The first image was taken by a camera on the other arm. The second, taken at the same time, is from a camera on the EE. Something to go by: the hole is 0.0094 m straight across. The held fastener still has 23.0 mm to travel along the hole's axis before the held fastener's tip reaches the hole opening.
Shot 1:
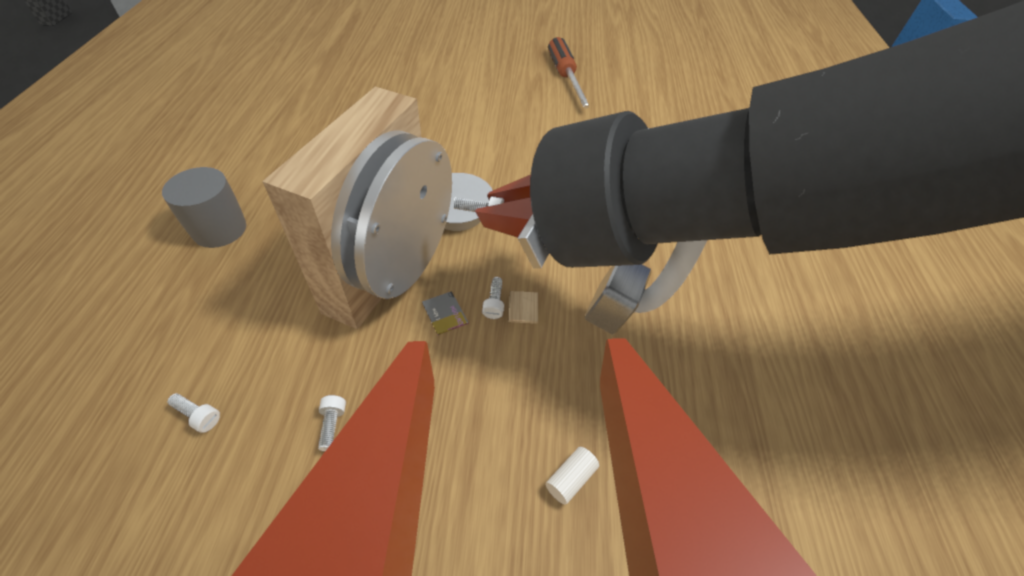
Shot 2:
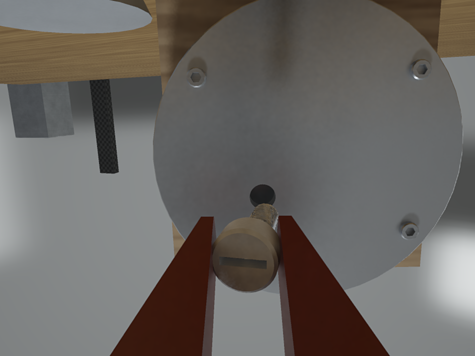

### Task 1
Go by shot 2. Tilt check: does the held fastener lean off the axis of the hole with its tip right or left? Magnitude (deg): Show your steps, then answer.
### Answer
Tip at (265, 215)
30 mm back along its center line: (244, 259)
If it were straight, that would be at (273, 259)
The difference has a component of 29.3 px left
At about 4.59 px/mm, that's 29.3 / 4.59 = 6.4 mm
Its back end leans asin(6.4 / 30) = 12° that way, so its tip points right
Final answer: right, 12°

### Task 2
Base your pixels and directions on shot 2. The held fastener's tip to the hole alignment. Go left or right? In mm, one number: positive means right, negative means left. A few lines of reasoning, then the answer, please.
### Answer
Tip at (265, 215), hole at (262, 196)
Gap along the axis ≈ 23.0 mm
Pushed straight in, it lands at (262, 195)
Its miss has a component of 0.4 px left
Scale that way ≈ 2.78 px/mm
Offset = 0.4 / 2.78 = 0.1 mm
Final answer: 0.1

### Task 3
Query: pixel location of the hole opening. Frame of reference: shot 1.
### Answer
(423, 192)

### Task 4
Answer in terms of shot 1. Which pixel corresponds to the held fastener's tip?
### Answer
(454, 203)

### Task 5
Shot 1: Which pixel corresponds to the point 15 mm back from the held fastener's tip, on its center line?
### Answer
(477, 206)

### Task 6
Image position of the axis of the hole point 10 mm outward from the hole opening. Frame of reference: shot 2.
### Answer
(264, 204)

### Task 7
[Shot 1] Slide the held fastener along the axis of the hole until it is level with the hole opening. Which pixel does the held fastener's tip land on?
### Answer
(423, 192)

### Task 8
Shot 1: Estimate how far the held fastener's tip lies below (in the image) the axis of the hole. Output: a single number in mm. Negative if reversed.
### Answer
0.2
